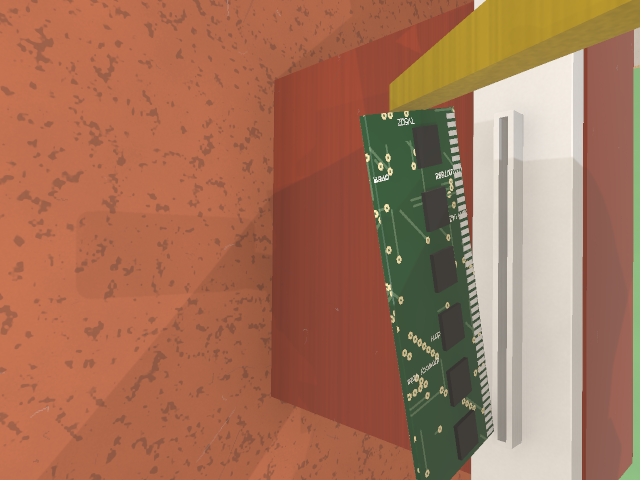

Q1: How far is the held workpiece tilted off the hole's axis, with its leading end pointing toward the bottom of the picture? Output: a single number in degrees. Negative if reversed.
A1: -14
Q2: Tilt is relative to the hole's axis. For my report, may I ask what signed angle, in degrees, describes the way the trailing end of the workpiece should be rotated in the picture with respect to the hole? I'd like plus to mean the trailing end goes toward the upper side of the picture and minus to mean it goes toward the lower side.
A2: +14°
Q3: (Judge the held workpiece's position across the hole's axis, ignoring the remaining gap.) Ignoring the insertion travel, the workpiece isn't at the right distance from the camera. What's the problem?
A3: It's too far from the camera.
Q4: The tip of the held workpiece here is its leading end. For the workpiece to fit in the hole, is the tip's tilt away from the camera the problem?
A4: No
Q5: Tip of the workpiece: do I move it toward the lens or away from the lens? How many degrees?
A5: Away from the lens, 2°
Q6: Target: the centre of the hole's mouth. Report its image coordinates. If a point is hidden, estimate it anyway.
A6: [502, 278]
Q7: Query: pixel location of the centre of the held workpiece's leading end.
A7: [472, 278]
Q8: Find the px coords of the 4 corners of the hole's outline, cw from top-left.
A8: [499, 122], [507, 120], [506, 437], [497, 435]
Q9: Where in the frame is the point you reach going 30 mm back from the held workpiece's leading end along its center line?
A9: [403, 319]
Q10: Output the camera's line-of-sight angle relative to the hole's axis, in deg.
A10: 25°
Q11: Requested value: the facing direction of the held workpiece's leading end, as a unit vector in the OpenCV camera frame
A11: [0.71, -0.24, 0.67]
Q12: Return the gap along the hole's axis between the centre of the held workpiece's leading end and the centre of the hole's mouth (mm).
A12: 10.8 mm
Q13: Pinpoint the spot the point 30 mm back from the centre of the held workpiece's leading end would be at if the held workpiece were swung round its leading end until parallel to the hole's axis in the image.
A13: [401, 283]
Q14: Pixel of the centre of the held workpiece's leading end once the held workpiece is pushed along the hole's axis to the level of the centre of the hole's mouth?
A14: [492, 276]
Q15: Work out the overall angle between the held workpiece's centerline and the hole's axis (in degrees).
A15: 15°
